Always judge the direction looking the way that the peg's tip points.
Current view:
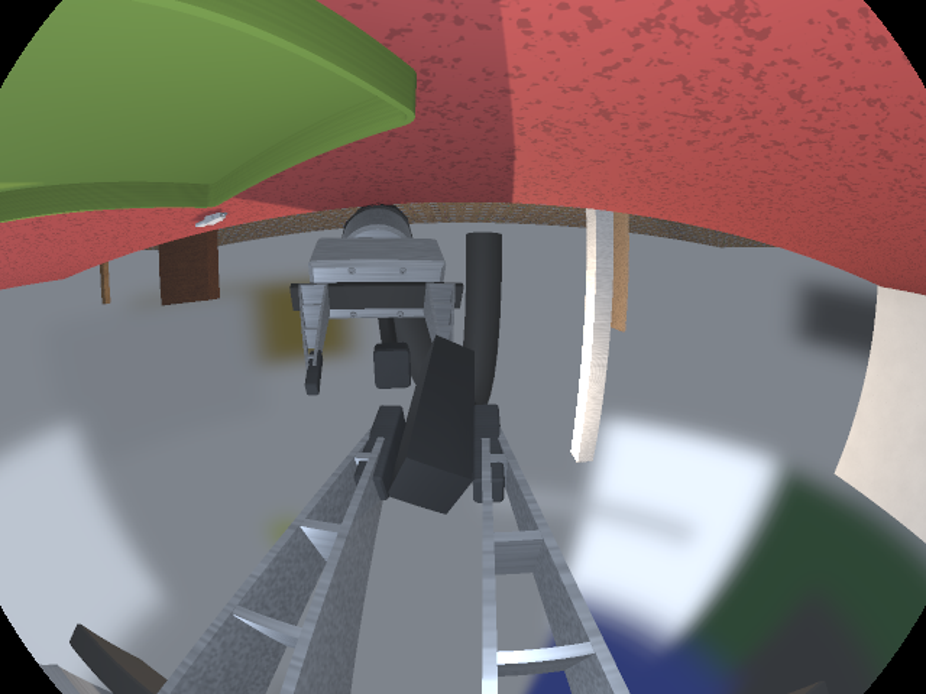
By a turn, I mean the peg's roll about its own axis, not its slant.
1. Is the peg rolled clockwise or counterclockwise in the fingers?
Clockwise
